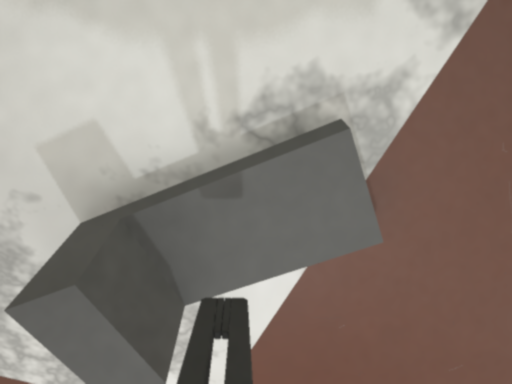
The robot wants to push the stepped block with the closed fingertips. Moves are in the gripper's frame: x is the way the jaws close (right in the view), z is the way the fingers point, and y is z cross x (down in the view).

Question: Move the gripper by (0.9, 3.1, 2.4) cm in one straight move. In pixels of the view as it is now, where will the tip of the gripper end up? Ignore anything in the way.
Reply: (250, 309)

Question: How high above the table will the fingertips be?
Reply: 2.5 cm

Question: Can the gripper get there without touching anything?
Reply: Yes

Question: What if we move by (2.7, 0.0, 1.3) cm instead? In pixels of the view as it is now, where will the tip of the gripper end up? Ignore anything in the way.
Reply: (293, 275)

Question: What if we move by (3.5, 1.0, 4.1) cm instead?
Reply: (303, 251)

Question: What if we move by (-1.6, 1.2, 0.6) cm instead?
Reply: (187, 311)

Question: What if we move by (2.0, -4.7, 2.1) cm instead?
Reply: (281, 161)

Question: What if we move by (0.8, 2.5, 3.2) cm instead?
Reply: (248, 287)

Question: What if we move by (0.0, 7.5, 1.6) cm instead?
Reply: (232, 381)
